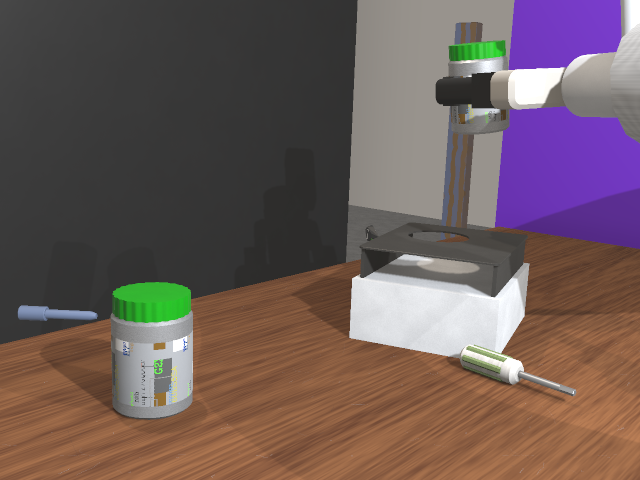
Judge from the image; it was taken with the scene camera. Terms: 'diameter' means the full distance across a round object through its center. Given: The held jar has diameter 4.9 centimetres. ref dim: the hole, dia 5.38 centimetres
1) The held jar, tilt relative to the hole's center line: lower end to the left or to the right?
Right

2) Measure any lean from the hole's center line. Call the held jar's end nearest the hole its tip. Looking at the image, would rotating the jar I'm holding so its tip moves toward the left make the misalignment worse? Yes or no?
No

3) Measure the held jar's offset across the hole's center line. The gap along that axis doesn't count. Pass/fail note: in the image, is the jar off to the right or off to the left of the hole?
Off to the right

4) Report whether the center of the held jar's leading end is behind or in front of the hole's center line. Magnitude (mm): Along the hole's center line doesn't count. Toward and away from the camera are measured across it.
Can't tell exactly from this view: somewhere between 2 mm in front and 18 mm behind. I'd look again from closer, or from another side.

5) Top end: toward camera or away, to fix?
away

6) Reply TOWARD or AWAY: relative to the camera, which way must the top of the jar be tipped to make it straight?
AWAY
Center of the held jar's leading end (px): [480, 130]
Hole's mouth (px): [438, 236]
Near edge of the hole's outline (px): [437, 241]
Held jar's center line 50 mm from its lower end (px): [477, 71]
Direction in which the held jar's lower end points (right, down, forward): [0.10, 0.96, 0.28]
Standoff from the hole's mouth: 93 mm
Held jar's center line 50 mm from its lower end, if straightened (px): [485, 70]
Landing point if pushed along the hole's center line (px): [472, 235]
